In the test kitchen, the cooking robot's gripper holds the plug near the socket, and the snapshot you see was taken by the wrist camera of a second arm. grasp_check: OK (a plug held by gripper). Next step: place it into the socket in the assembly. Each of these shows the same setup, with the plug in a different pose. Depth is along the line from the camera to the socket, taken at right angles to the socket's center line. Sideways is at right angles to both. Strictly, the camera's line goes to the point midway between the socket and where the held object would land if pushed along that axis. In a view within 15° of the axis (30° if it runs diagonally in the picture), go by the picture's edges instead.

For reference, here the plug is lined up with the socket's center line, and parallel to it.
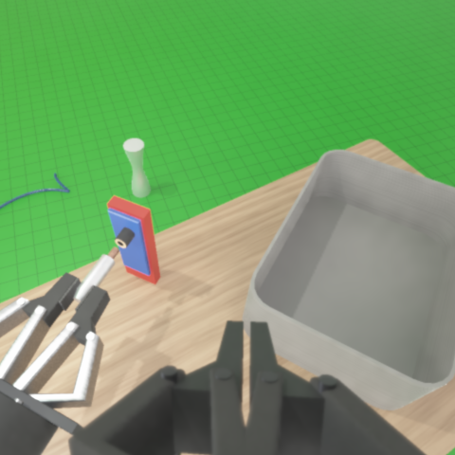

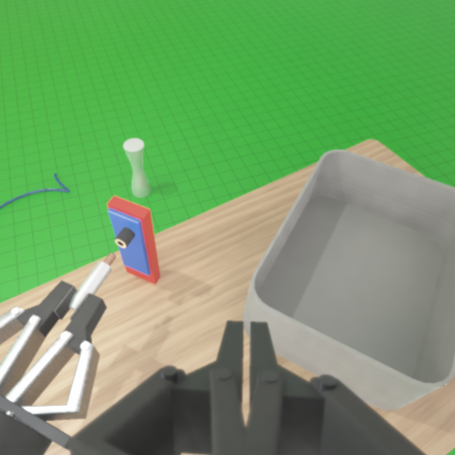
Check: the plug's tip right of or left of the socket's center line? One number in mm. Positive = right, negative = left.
+0.6
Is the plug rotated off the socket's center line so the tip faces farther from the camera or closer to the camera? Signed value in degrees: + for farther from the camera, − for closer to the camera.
-2
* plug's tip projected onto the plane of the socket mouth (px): [122, 242]
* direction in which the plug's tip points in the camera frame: [0.44, -0.75, 0.50]

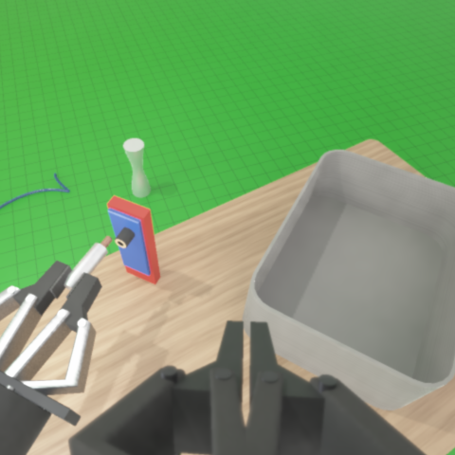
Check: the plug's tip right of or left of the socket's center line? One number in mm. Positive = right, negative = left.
-8.9
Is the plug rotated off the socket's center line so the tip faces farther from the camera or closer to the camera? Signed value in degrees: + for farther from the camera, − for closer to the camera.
0
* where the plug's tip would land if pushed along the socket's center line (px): [111, 235]
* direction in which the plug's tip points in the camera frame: [0.46, -0.71, 0.53]

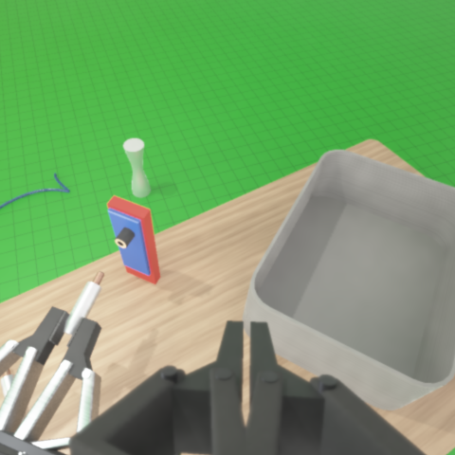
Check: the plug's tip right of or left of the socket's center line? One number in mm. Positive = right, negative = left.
+1.4
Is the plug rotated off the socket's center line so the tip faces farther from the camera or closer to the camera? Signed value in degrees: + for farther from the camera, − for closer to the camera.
-2
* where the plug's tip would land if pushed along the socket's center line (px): [121, 245]
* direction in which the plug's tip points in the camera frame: [0.33, -0.82, 0.47]

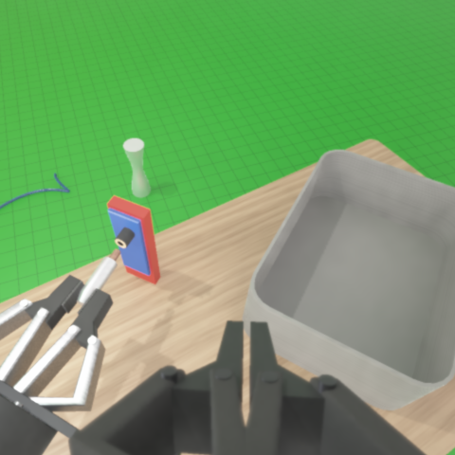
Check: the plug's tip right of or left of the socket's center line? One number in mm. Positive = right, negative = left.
+1.7
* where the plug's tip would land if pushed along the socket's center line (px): [122, 244]
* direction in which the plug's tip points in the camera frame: [0.41, -0.75, 0.53]

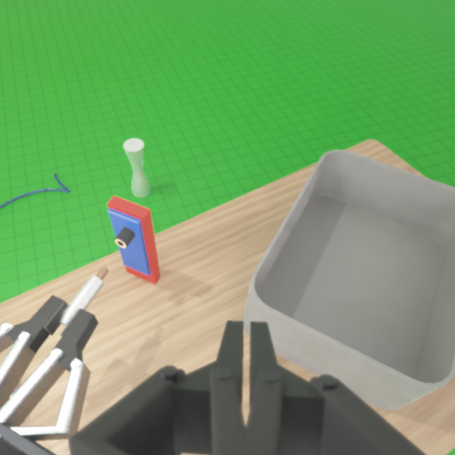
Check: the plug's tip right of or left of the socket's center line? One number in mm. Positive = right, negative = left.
+2.3
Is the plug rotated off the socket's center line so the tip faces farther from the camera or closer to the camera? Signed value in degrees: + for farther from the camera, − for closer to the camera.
0
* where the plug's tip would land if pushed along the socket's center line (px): [123, 245]
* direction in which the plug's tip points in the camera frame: [0.44, -0.73, 0.52]

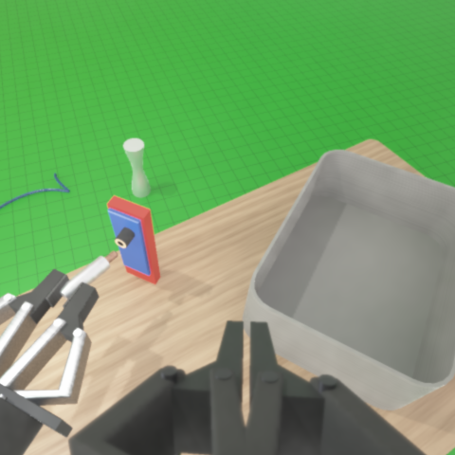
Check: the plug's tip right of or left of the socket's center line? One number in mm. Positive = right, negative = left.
+1.5
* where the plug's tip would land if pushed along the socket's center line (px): [122, 244]
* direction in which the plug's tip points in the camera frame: [0.63, -0.58, 0.51]

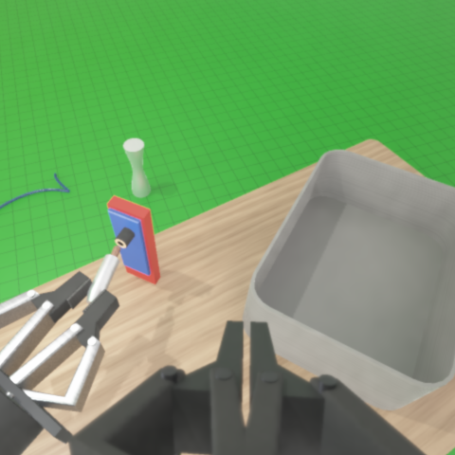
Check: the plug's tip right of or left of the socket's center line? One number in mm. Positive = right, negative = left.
0.0
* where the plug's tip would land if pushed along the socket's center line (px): [120, 243]
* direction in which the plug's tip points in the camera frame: [0.26, -0.79, 0.55]
